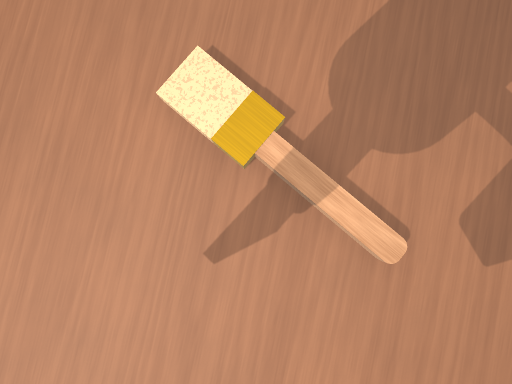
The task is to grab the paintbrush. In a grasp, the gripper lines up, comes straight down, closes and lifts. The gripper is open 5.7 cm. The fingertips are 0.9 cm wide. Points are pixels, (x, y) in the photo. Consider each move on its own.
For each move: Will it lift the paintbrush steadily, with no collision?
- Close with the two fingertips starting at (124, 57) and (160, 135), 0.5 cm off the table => No.
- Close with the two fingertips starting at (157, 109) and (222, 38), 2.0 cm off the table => No.
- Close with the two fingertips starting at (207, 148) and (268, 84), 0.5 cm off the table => Yes.
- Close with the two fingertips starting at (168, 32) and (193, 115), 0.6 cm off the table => No.
